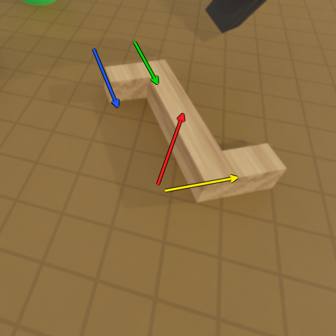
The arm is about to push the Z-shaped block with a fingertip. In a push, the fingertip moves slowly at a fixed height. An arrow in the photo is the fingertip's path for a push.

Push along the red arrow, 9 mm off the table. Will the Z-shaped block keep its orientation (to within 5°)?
No
